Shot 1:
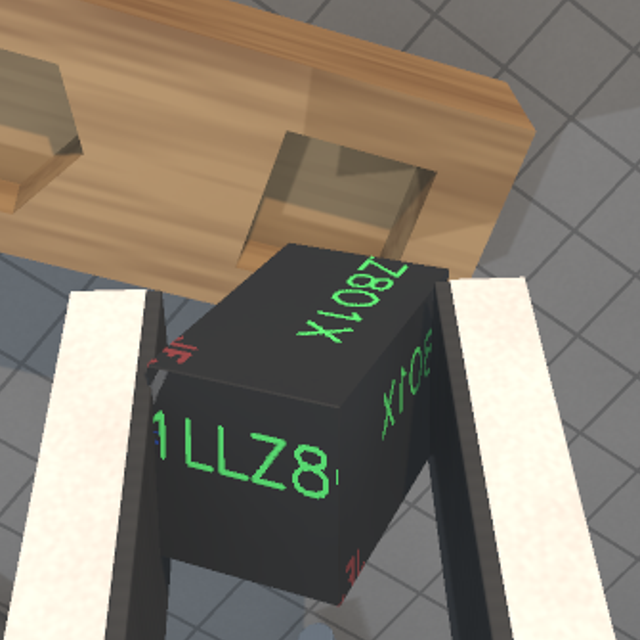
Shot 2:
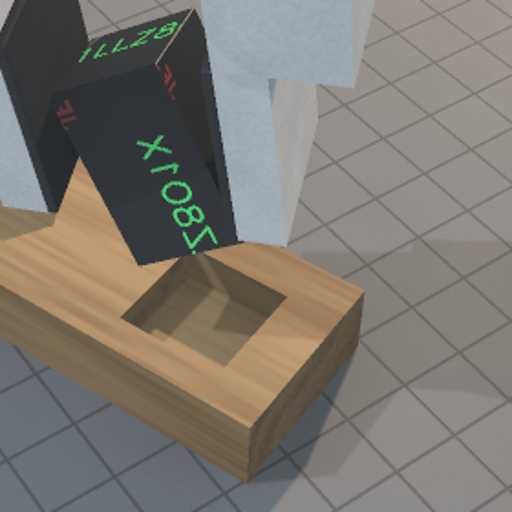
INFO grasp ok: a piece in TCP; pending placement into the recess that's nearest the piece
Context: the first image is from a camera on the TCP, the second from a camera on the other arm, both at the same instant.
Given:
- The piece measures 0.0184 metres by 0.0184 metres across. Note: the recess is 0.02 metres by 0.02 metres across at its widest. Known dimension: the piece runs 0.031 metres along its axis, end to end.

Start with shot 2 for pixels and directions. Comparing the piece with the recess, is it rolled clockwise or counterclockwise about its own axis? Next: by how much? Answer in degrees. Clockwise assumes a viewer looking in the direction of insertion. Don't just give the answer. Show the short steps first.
Across its tip, its midline runs from (157,233) to (260,209)
Matched to the recess, that would run from (167,220) to (251,221)
So it's rolled about 21° counterclockwise
Final answer: 21 degrees counterclockwise

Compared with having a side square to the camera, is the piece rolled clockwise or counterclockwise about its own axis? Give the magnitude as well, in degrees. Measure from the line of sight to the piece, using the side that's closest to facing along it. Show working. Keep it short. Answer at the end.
Across its tip, its midline runs from (157,233) to (260,209)
Square to the camera, that would run from (155,248) to (260,194)
So it's rolled about 30° clockwise
Final answer: 30 degrees clockwise

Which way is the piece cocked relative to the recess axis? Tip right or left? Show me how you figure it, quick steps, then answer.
Tip at (208,221)
30 mm back along its center line: (124,56)
If it were straight, that would be at (210,71)
The difference has a component of 87.7 px left
At about 6.95 px/mm, that's 87.7 / 6.95 = 12.6 mm
Its tail end leans asin(12.6 / 30) = 25° that way, so its tip points right
Final answer: Right

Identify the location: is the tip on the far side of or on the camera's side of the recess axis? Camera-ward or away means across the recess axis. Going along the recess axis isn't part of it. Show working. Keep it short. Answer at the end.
Shot 2: tip at (208,221), recess at (204,307)
Shot 1: tip at (366,334), recess at (335,220)
Let g be the gap along the axis, d the offset away from shot 2's camera, and s the offset to the right in shot 2
s ≈ 0.4 mm
In shot 2 it looks 13.2 mm out along the axis: 0.66 g + 0.75 d = 13.2
In shot 1 it looks 12.7 mm out along the axis: 0.52 g - 0.85 d - 0.06 s = 12.7
Solving: g = 21.8 mm, d = -1.6 mm
Final answer: Camera's side

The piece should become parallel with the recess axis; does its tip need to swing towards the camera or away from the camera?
Away
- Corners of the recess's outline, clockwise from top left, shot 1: (286,130), (437,171), (381,304), (235,267)
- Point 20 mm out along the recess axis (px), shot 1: (356,313)
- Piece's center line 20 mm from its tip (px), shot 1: (292,423)
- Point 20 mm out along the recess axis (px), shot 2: (205,222)
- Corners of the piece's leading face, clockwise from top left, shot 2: (175,201), (275,177), (244,243), (138,266)
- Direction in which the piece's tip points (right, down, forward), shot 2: [0.40, 0.83, 0.39]
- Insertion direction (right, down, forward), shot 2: [-0.02, 0.74, 0.67]
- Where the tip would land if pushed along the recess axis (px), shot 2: (206,314)
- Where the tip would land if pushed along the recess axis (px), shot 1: (342,229)

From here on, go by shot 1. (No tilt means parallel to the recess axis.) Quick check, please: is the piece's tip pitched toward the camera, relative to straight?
No

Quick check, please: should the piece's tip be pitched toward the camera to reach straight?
Yes

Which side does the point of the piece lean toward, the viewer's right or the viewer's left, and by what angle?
The viewer's right, 26°

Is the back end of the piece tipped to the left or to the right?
left
